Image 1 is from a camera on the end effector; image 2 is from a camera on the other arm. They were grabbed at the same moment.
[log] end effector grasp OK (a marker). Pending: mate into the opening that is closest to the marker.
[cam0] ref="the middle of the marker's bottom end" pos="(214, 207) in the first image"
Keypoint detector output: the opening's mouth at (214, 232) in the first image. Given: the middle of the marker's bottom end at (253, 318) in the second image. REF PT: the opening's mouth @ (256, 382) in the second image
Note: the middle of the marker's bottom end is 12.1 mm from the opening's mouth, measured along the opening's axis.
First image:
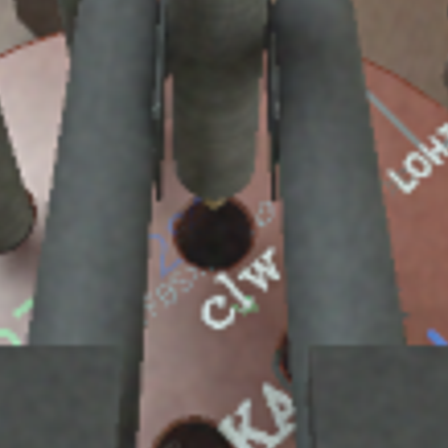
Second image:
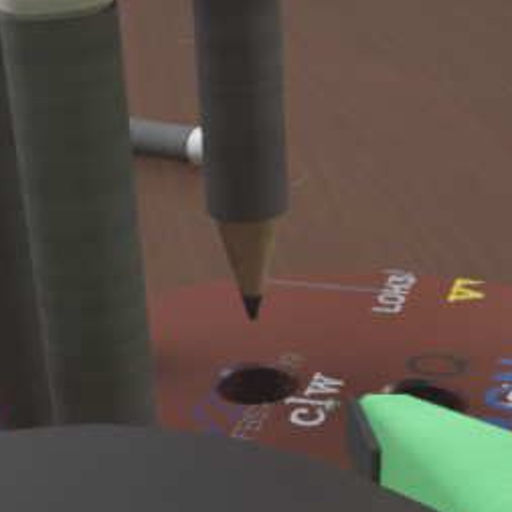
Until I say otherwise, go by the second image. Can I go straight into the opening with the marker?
Yes. It's lined up and straight, so slide it straight in.
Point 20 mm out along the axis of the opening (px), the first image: (213, 188)
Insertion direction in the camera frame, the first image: [0.00, 0.53, 0.85]
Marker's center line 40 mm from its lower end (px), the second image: (240, 80)
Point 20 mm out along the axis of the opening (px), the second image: (250, 274)
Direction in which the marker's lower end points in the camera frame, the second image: [0.08, 0.90, 0.44]
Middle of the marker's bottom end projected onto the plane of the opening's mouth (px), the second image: (256, 382)
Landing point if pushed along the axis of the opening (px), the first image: (214, 232)
